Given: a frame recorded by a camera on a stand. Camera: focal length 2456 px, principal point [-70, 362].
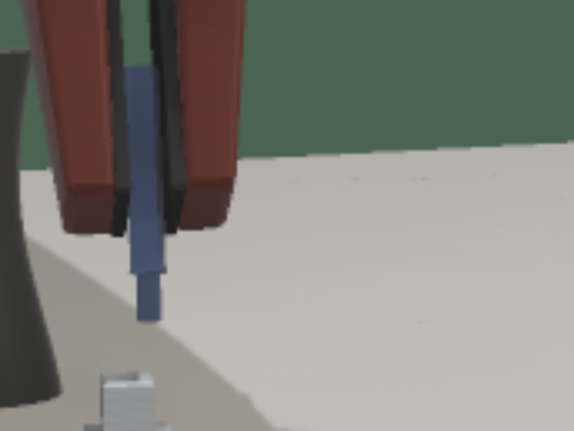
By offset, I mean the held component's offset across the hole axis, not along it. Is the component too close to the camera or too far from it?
Too far
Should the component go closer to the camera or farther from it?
Closer
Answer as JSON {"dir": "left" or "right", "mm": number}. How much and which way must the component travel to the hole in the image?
{"dir": "left", "mm": 3}
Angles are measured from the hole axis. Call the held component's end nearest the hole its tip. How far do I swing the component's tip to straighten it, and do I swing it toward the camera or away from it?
10°, away from the camera
